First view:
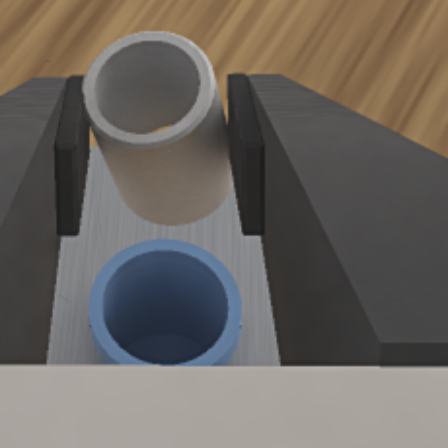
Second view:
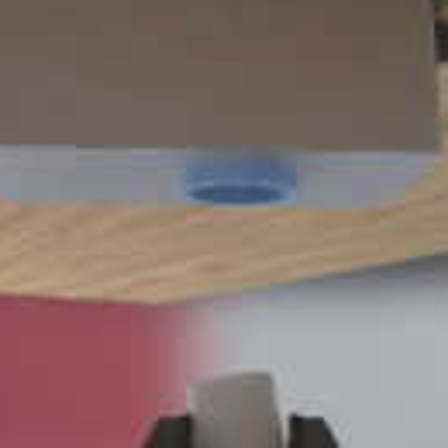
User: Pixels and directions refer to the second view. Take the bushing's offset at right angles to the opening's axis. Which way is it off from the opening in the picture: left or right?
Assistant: Left

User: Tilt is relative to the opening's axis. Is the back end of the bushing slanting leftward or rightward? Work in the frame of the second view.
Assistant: It slants rightward.

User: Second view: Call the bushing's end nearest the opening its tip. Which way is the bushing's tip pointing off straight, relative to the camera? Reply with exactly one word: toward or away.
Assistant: away

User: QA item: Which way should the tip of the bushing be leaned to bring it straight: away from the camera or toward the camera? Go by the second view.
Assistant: The tip should be leaned 7.0° toward the camera.

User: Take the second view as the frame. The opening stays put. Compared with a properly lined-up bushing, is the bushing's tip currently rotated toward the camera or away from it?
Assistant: The tip is rotated 7.0° away from the camera.
